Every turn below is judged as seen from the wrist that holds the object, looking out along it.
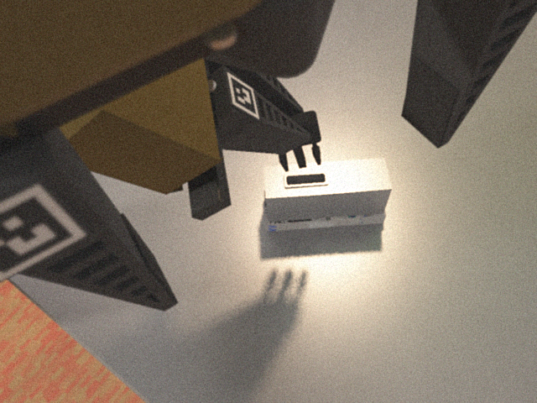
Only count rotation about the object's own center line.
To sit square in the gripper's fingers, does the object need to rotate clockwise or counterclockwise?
counterclockwise
